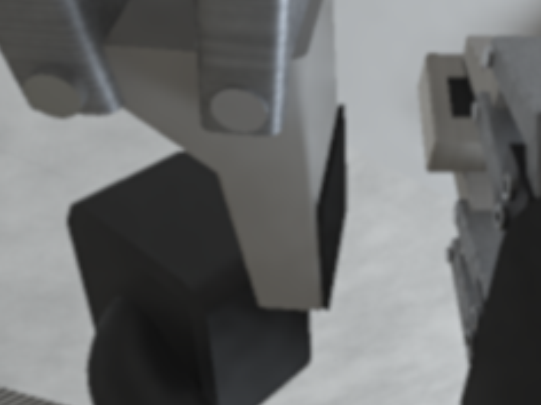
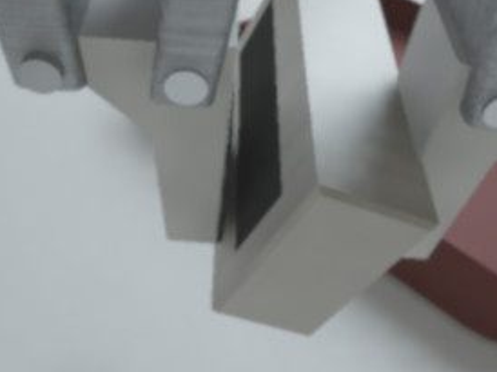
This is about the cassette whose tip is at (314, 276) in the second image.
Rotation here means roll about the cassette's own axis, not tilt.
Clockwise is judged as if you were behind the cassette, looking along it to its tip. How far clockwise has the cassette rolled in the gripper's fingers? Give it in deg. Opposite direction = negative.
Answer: -20
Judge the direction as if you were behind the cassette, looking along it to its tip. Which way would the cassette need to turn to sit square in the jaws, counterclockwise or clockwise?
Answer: clockwise
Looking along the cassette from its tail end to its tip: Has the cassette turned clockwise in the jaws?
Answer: no
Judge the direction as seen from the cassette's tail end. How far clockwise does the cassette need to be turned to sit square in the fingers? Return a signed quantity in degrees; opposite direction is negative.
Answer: 20
